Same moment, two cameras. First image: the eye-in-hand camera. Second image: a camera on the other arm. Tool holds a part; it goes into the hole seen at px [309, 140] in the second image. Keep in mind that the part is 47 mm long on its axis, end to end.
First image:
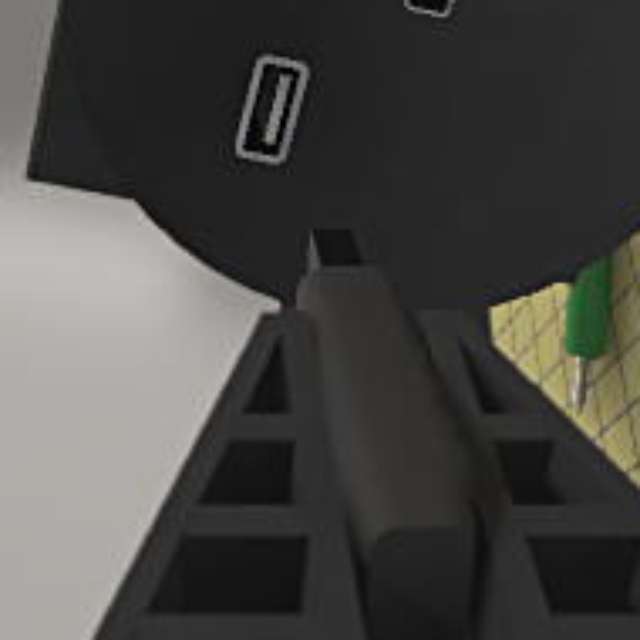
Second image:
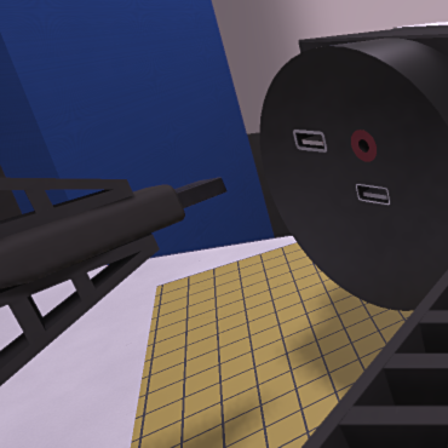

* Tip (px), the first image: (327, 276)
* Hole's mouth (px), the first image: (271, 110)
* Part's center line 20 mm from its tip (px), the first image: (357, 381)
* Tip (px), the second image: (213, 186)
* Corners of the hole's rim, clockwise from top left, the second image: (295, 132), (321, 134), (325, 149), (298, 146)
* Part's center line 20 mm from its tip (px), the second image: (129, 216)
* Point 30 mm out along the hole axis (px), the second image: (214, 173)
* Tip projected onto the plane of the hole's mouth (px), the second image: (296, 155)
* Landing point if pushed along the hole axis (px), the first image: (298, 176)
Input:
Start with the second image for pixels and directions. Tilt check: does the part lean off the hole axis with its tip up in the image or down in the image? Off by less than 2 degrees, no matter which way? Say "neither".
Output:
neither
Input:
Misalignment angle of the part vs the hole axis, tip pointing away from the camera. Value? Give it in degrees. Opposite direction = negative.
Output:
0.0
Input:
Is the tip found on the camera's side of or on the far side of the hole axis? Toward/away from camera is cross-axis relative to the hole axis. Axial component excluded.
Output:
Far side
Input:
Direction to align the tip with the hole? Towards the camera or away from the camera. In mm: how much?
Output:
10 mm towards
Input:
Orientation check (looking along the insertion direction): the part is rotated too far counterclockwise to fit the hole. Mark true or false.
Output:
True
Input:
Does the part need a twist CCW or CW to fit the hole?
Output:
It needs an 11.9° twist CW.
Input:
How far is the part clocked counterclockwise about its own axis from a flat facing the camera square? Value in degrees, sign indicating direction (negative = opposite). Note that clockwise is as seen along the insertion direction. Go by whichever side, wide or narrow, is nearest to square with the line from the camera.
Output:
-5.9
